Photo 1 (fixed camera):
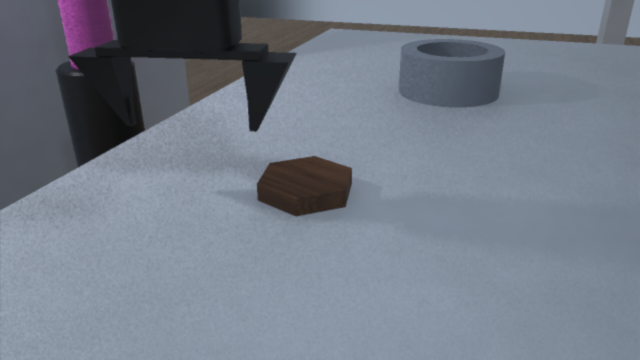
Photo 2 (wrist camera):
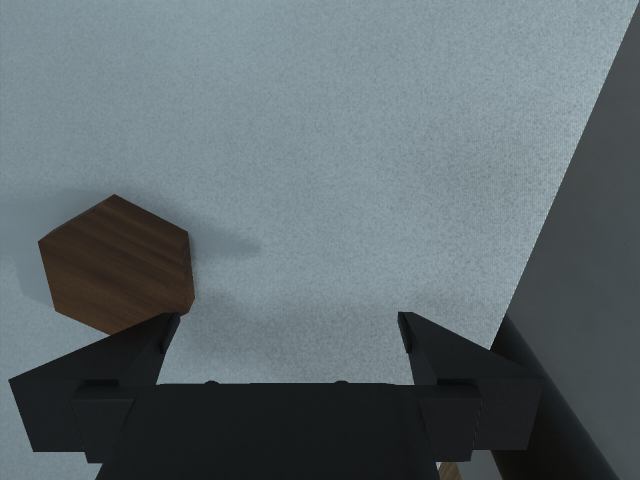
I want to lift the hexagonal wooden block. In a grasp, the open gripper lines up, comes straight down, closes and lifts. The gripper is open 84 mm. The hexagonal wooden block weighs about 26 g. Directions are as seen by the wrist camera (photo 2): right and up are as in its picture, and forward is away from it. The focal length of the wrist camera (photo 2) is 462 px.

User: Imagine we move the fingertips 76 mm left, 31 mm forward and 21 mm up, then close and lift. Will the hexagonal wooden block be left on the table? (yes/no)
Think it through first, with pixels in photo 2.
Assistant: Open fingertips: [33, 258] and [219, 258]
Their height above the table: 8 mm
Way in: clear.
The fingers overlap it by 5 mm from their tips.
Width at the pads: 61 mm
Once gripped, the pads press on it head-on.
Weight: about 26 g
Center of mass: [121, 271], 8 mm horizontally from the middle of where it's gripped
The pads can hold that.
Answer: no

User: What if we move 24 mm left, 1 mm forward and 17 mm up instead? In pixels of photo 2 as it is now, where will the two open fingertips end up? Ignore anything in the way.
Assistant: [119, 271] and [335, 271]
